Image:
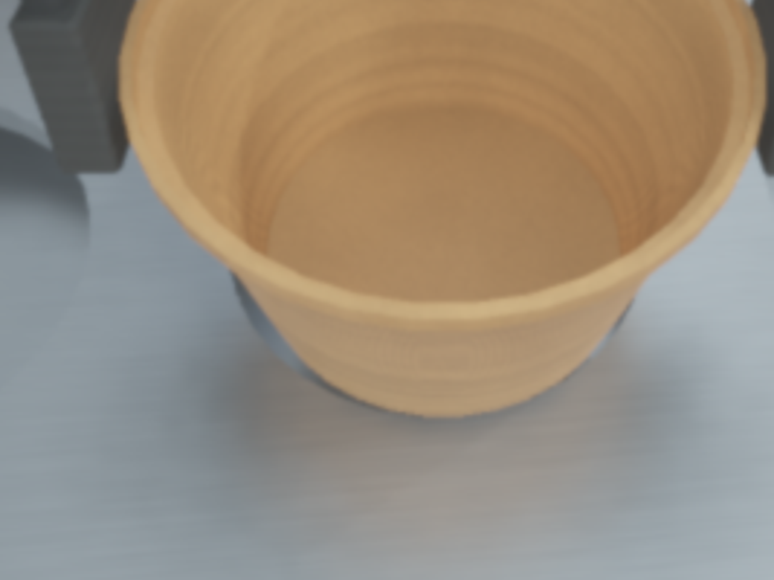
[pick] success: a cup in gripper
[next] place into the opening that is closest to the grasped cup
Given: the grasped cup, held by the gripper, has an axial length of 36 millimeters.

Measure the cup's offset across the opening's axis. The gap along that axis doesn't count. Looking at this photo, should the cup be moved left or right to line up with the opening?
It should be moved left.

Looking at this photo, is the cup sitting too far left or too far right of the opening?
It's sitting too far right.

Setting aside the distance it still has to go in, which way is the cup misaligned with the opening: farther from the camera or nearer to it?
Nearer
